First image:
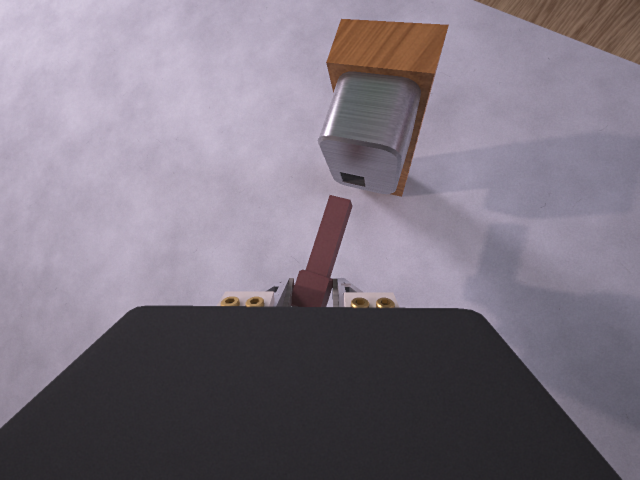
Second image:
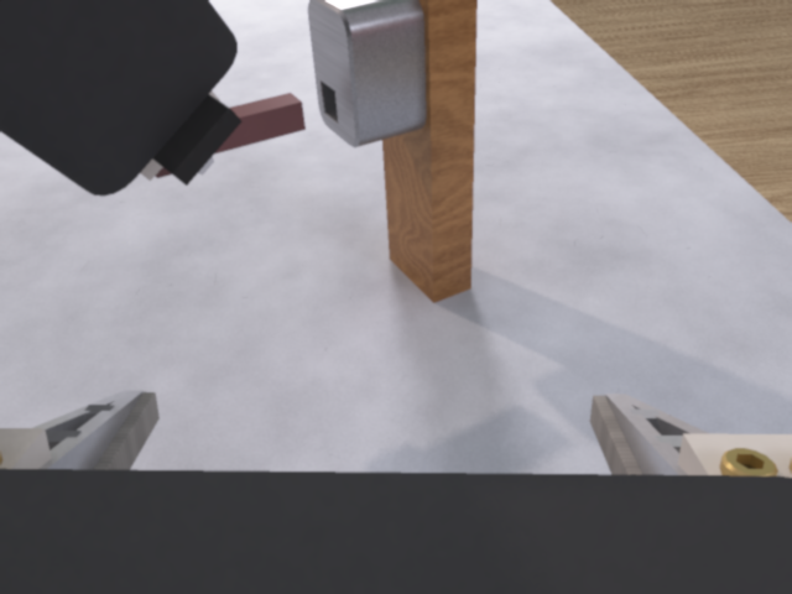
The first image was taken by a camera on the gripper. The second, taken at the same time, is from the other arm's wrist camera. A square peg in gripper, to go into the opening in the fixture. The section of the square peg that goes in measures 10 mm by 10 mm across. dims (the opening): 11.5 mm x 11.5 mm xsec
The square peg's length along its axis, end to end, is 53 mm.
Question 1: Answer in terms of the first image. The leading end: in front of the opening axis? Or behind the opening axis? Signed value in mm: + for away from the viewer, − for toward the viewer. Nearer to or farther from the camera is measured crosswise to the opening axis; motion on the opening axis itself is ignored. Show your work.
The first image: leading end at [341, 200], opening at [352, 179]
The second image: leading end at [298, 111], opening at [329, 102]
Let g be the gap along the axis, d the offset away from the first image's camera, and s the offset to the right in the first image
s ≈ -2.1 mm
In the first image it looks 10.8 mm out along the axis: 0.94 g + 0.34 d = 10.8
In the second image it looks 0.2 mm across the axis (down is positive): 0.81 d + 0.59 s = 0.2
Solving: g = 10.8 mm, d = 1.8 mm
So: 1.8
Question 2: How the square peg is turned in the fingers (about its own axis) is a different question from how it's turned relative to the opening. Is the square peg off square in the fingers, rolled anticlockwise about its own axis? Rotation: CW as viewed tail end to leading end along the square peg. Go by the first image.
yes
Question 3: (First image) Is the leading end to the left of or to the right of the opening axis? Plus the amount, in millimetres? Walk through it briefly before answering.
Leading end at [341, 200], opening at [352, 179]
Gap along the axis ≈ 10.8 mm
Pushed straight in, it lands at [348, 179]
Its miss has a component of 4.3 px to the left
Scale that way ≈ 2.1 px/mm
Offset = 4.3 / 2.1 = 2.0 mm
So: 2.0 mm left
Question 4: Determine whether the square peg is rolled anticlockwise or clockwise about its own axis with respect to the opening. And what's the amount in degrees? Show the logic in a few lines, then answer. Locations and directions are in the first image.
Across its leading end, its midline runs from [331, 198] to [351, 203]
Matched to the opening, that would run from [331, 198] to [351, 203]
So it's rolled about 0°
So: 0°
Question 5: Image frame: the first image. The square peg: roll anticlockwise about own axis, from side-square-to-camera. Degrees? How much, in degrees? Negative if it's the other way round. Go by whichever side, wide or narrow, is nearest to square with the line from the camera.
13
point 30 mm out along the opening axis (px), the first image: [333, 239]
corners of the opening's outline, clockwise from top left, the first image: [339, 172], [363, 177], [364, 186], [342, 181]
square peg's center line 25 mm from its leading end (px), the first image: [325, 250]
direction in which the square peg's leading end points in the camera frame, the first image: [0.30, -0.95, 0.10]
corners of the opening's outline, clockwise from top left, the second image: [320, 81], [334, 91], [337, 123], [324, 112]
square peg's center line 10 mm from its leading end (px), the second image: [270, 118]
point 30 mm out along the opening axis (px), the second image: [247, 123]
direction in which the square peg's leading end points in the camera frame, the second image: [0.87, -0.33, 0.36]
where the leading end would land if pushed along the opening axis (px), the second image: [326, 103]
